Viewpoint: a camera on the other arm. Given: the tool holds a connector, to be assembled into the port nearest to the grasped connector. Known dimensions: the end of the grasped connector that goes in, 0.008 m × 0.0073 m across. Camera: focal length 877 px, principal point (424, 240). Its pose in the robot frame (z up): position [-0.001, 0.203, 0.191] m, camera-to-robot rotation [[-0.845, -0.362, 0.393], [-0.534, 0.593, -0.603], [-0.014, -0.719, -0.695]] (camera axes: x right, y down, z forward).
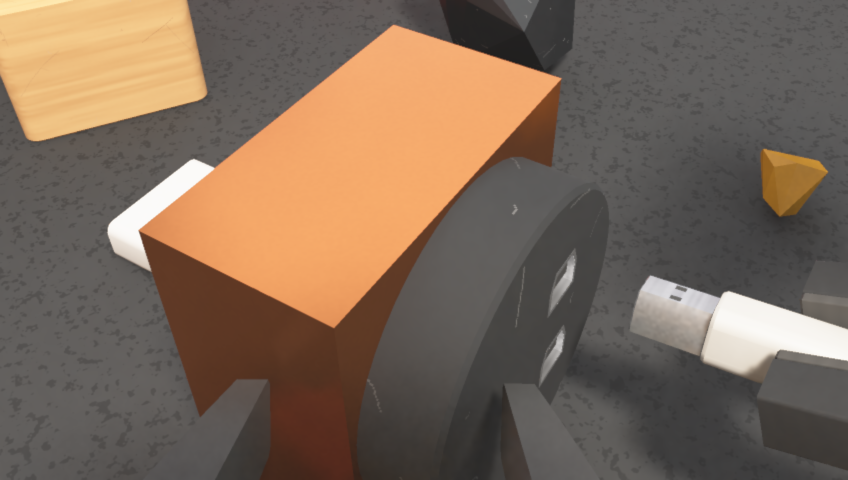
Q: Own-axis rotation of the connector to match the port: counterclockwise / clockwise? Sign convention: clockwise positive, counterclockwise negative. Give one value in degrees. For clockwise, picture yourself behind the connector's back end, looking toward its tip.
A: -16.3
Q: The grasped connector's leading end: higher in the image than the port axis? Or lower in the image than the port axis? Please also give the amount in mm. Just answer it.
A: higher, 1.7 mm
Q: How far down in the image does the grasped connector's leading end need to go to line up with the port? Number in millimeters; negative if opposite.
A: 1.7
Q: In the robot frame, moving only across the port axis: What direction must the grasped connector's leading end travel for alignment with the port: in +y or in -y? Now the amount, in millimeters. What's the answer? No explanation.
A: +y, 3.2 mm
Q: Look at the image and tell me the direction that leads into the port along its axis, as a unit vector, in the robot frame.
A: [1.00, 0.00, 0.00]
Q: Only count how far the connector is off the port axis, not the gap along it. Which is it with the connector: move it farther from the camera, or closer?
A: Move it closer to the camera, 2.9 mm.
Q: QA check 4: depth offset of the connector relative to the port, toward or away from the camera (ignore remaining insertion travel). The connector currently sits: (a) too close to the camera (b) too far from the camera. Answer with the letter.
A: b
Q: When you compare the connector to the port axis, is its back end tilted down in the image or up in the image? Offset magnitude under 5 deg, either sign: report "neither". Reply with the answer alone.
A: neither
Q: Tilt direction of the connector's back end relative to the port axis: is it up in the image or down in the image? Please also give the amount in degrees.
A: up, 3.9 deg
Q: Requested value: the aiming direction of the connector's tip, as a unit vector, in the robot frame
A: [1.00, 0.05, -0.05]
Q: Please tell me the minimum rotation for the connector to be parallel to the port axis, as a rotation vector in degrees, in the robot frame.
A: [0, -3, -3]
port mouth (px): (563, 280)
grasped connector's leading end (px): (639, 301)
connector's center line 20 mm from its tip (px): (763, 343)
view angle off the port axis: 76.2 deg
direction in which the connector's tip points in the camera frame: [-0.87, -0.30, 0.40]
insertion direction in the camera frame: [-0.85, -0.36, 0.39]
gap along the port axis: 12.4 mm
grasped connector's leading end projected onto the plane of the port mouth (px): (570, 272)
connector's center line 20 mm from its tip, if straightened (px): (760, 351)
